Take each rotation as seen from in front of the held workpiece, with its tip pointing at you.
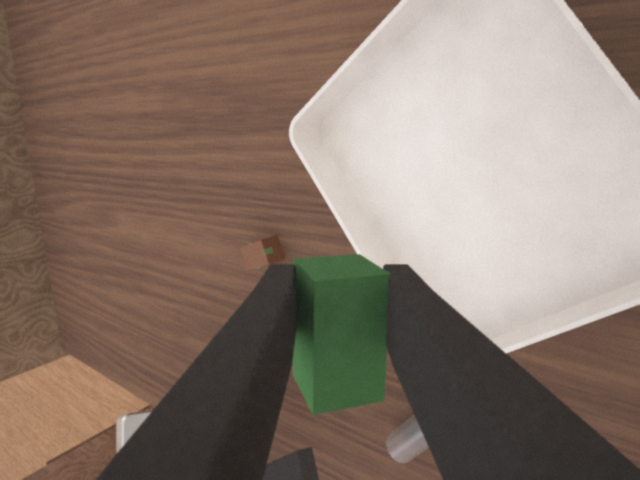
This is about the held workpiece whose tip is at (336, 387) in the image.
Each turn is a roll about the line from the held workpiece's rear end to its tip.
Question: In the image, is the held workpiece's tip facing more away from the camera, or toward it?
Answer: away
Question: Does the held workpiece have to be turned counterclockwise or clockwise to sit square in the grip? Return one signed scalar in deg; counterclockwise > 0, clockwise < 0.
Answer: +18
